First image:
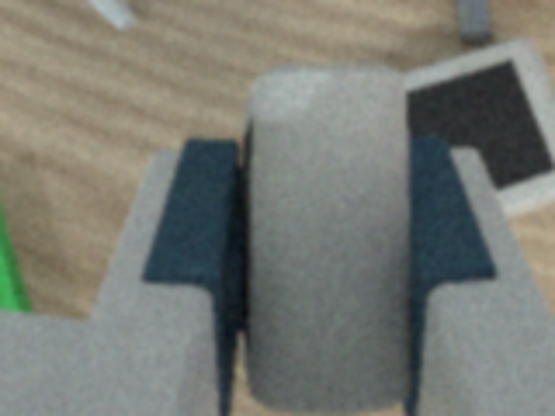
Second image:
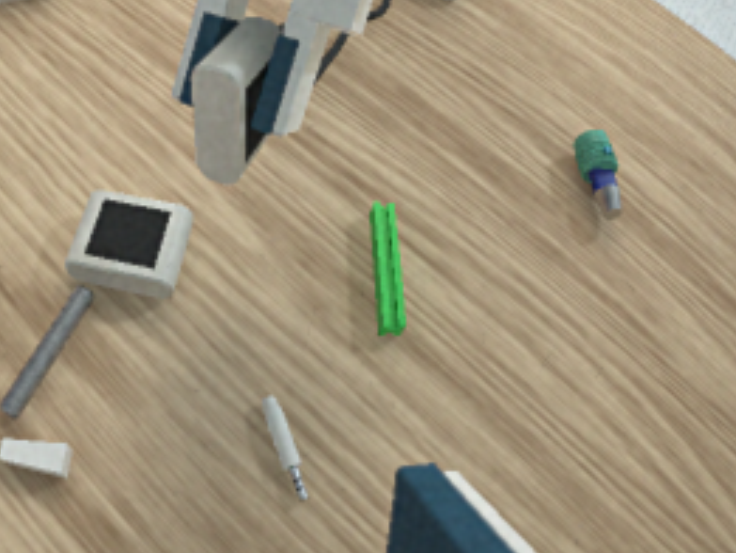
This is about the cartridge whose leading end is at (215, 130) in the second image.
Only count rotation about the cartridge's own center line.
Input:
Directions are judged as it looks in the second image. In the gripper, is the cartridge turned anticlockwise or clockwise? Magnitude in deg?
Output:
Anticlockwise, 6°
